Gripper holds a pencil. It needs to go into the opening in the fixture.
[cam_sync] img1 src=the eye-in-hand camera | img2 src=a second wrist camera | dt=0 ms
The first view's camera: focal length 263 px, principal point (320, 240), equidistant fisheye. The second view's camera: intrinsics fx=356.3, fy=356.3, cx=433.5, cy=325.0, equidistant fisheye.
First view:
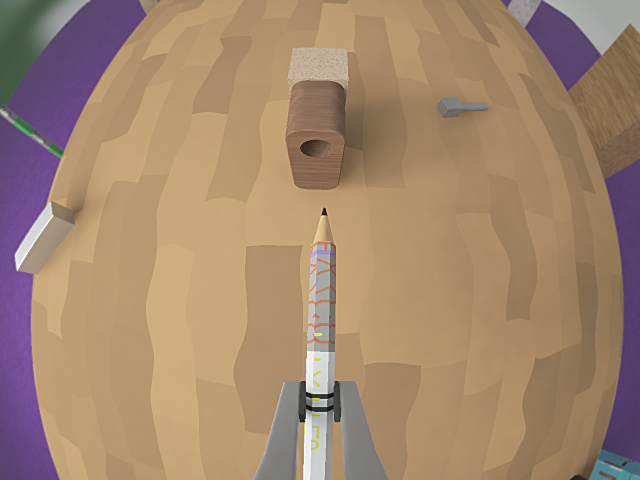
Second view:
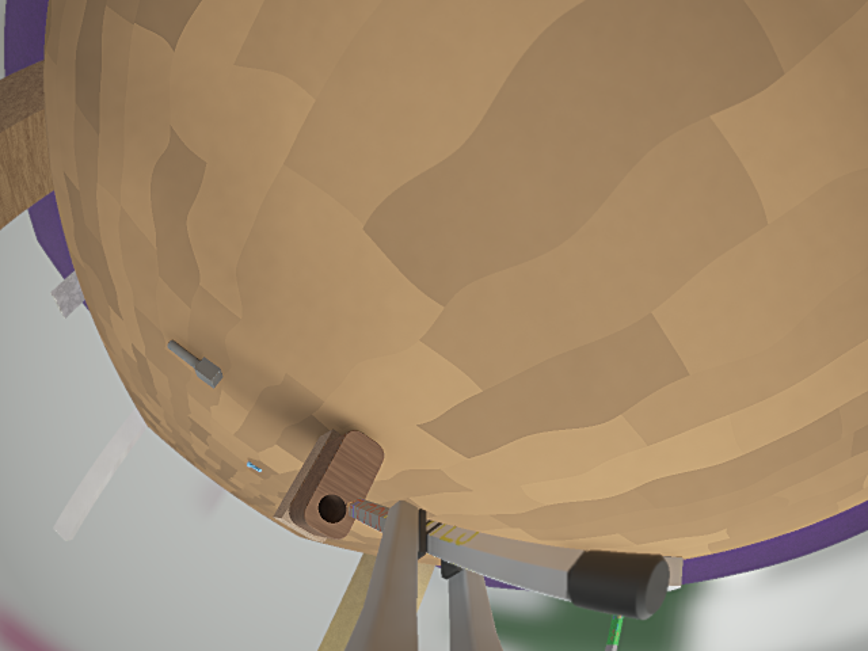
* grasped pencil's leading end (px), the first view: (324, 208)
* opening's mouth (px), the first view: (316, 149)
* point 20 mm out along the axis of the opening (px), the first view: (315, 184)
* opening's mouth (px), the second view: (332, 508)
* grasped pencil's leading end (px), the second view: (347, 504)
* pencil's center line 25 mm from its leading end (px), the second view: (365, 512)
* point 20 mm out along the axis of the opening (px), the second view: (346, 508)
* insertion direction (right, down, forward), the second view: [-0.58, 0.44, 0.68]
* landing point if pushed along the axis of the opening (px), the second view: (325, 505)
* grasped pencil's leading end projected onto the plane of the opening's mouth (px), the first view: (326, 149)
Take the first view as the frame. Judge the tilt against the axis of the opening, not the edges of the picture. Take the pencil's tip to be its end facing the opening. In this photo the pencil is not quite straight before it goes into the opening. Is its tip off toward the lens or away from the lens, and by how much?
Away from the lens, 11°
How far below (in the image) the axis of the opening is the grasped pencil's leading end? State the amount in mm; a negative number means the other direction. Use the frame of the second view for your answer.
-2.2
